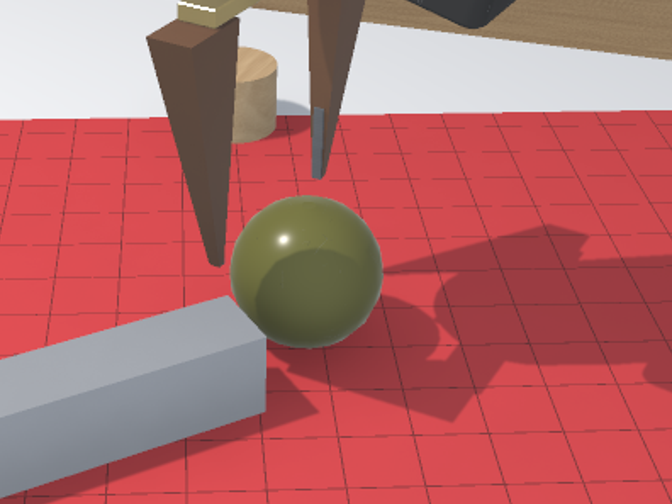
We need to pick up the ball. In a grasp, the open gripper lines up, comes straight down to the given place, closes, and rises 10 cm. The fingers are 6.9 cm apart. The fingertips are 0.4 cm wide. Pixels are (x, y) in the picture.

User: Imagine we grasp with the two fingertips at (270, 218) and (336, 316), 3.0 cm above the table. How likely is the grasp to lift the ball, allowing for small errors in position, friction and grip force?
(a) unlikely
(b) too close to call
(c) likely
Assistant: c
